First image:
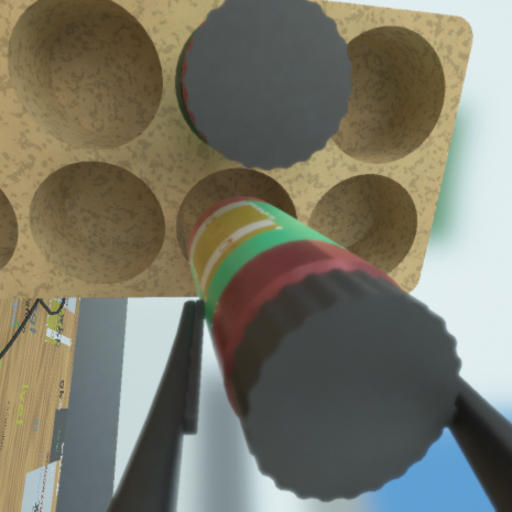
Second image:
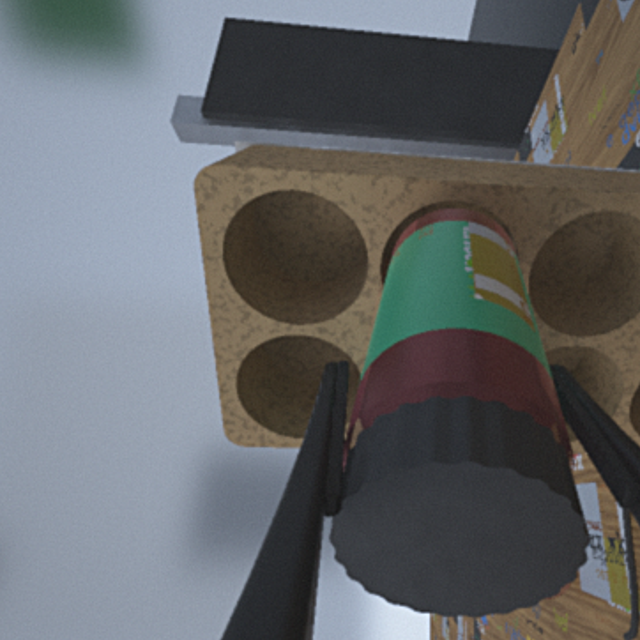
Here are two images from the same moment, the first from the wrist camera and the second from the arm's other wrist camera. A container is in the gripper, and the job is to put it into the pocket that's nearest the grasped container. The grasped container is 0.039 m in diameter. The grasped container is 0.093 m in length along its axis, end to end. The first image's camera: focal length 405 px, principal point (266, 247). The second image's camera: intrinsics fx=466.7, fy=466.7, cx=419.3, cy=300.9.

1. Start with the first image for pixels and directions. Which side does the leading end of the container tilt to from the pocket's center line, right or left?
Left
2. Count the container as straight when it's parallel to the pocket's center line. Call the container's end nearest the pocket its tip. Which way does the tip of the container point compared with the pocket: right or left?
Left
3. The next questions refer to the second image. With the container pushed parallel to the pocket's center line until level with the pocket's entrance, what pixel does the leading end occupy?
(450, 256)
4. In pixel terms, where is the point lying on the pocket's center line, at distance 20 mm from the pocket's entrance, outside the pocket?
(458, 294)
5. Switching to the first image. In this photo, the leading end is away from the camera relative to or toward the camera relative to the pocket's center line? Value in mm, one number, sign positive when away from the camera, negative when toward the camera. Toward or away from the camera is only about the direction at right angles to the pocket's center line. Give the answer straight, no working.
5
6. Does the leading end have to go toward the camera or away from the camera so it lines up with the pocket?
Toward
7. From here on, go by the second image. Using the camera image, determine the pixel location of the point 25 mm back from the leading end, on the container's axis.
(454, 306)
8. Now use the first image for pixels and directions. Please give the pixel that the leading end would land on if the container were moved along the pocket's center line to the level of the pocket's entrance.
(238, 240)
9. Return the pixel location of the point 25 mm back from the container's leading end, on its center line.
(256, 269)
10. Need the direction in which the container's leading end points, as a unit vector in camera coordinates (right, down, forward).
[-0.26, -0.26, 0.93]
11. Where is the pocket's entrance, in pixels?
(238, 229)
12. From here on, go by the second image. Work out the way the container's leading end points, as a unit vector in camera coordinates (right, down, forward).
[0.06, -0.50, 0.86]
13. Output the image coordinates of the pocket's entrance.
(450, 269)
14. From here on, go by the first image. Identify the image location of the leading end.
(240, 248)
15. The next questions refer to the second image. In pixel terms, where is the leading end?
(453, 265)
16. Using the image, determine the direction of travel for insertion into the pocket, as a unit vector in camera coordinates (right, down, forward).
[-0.06, -0.43, 0.90]
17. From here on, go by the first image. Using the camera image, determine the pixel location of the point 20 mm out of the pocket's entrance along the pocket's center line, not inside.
(243, 247)
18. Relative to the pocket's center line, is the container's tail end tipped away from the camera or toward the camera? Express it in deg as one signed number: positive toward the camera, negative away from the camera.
4
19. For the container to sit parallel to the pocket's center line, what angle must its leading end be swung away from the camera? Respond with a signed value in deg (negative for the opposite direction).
-4
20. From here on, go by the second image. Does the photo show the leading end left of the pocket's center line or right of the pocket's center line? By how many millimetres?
2 mm right
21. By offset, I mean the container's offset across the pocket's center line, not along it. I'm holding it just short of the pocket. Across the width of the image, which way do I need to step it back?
To the left.
